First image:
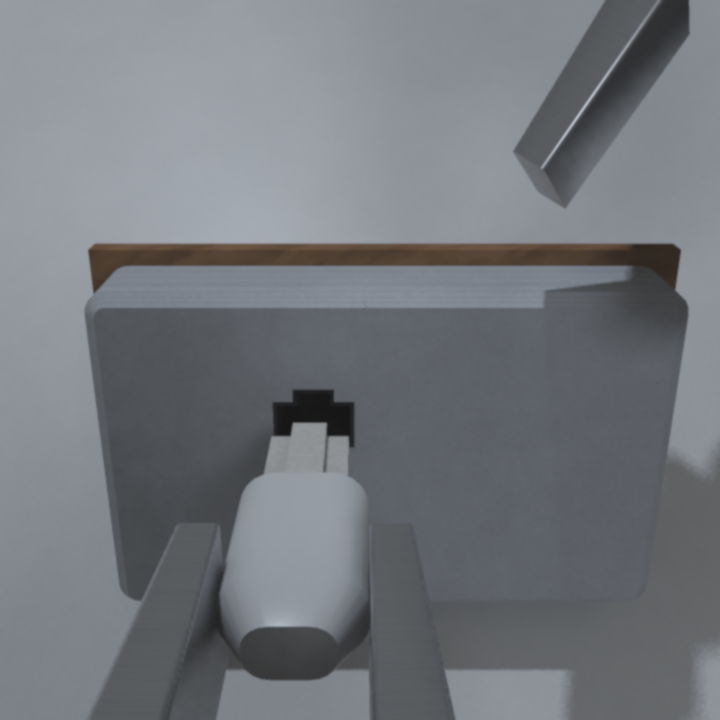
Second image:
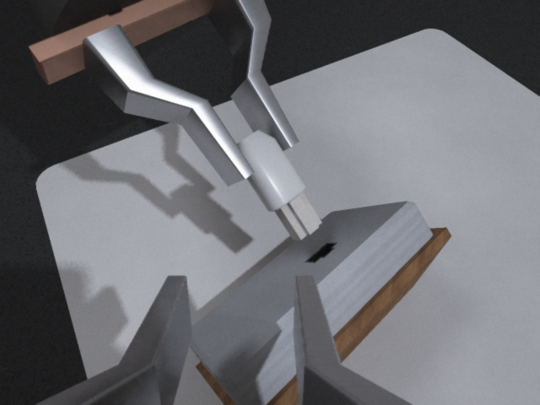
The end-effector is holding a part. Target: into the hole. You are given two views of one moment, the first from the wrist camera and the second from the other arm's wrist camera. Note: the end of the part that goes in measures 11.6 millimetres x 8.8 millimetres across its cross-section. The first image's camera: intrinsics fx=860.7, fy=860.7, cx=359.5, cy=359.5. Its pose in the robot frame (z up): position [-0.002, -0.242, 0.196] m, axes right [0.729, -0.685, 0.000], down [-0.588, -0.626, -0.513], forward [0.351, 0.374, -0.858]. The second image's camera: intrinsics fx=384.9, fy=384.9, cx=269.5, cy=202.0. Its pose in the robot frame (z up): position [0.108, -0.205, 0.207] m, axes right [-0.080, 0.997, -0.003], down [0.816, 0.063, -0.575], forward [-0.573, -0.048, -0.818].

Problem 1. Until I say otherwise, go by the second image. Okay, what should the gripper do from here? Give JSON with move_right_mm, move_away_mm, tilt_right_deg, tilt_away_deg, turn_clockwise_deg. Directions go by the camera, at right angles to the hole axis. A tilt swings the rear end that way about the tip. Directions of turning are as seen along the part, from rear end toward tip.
{"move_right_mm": 0.0, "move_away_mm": 0.0, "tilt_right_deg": 0, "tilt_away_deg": 0, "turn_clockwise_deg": 0}
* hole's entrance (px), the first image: x=314, y=424
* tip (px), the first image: x=310, y=454
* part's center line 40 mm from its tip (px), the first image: x=291, y=631
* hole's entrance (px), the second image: x=321, y=252
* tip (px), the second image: x=307, y=231
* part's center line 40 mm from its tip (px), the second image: x=252, y=145
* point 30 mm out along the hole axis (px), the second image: x=280, y=189
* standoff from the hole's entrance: 10.1 mm
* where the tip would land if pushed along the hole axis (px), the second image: x=321, y=252
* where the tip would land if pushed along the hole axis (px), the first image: x=314, y=425
